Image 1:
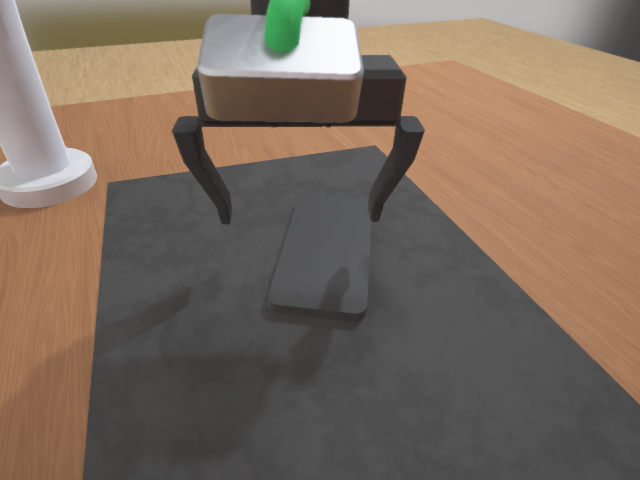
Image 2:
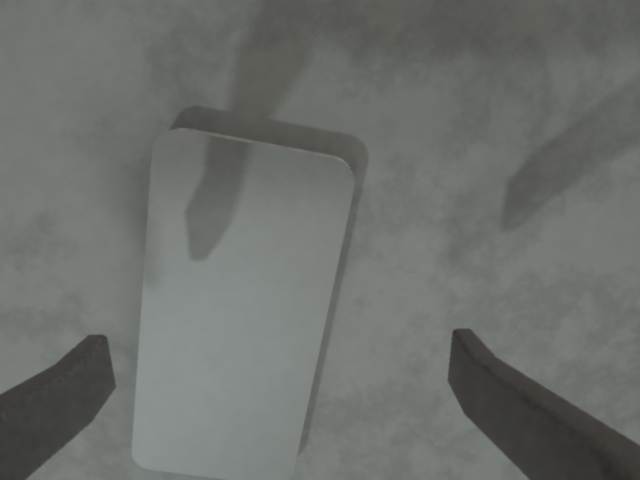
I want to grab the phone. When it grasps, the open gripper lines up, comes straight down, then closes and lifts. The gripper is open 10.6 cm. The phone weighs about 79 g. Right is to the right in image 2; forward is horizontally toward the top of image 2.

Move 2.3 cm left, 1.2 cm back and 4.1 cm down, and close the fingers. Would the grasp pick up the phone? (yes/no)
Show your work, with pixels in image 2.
Open fingertips: [103, 330] and [361, 326]
Their height above the table: 0.4 cm
Way in: clear.
The fingers overlap it by 0.5 cm from their tips.
Width at the pads: 7.6 cm
Once gripped, the pads press on it about 10° from head-on.
Weight: about 79 g
Center of mass: [233, 326], 0.1 cm horizontally from the middle of where it's gripped
The pads can hold that.
Answer: yes

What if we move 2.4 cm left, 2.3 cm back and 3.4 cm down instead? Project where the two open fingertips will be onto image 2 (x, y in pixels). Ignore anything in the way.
[97, 364] and [361, 359]

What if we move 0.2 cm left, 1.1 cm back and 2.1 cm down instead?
[135, 355] and [423, 350]

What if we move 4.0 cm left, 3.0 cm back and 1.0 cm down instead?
[22, 421] and [323, 415]

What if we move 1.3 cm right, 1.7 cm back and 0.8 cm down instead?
[167, 391] and [474, 385]

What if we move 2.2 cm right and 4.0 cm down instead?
[211, 304] and [474, 300]

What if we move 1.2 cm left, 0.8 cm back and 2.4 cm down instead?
[112, 344] and [397, 339]
